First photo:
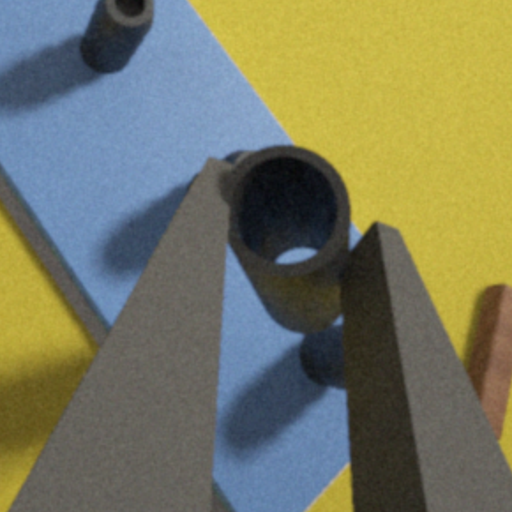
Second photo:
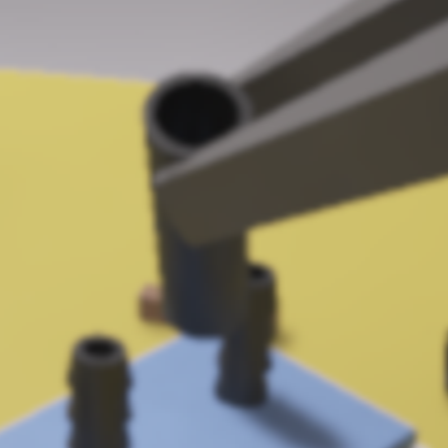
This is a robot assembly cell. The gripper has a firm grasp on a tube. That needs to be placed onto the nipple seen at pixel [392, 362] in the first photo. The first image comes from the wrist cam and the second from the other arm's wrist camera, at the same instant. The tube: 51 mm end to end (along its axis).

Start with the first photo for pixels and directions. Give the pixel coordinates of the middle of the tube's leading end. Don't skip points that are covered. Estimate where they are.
(303, 285)
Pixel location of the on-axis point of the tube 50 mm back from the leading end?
(284, 210)
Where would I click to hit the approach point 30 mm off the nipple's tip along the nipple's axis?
(491, 374)
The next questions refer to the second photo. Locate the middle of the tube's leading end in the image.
(204, 304)
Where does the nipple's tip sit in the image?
(252, 272)
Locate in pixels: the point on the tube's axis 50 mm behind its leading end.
(197, 120)
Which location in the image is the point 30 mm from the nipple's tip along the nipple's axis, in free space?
(265, 130)
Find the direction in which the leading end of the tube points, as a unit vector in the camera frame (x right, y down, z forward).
[-0.09, 0.39, 0.92]
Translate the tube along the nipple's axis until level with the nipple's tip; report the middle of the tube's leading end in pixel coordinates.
(203, 325)
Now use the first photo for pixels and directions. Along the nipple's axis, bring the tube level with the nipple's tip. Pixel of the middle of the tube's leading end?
(294, 286)
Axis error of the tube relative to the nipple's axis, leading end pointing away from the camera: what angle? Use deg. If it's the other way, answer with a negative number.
25.3
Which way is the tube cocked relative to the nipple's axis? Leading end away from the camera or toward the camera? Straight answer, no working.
Away
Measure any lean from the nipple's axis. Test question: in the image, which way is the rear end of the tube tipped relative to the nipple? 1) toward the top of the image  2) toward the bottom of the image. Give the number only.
1
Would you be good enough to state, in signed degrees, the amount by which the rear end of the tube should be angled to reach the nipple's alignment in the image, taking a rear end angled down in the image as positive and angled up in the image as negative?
+7.5°
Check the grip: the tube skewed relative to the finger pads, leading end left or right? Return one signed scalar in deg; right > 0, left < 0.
26.3
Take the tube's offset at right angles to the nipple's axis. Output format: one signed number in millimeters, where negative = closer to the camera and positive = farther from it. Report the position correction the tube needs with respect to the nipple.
19.4
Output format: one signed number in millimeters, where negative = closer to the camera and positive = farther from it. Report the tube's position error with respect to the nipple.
-19.4
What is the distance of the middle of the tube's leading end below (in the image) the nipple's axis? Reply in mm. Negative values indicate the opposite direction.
-12.4
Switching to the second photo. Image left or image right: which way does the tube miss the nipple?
Image left
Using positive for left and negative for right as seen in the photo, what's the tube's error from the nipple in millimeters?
+8.6 mm
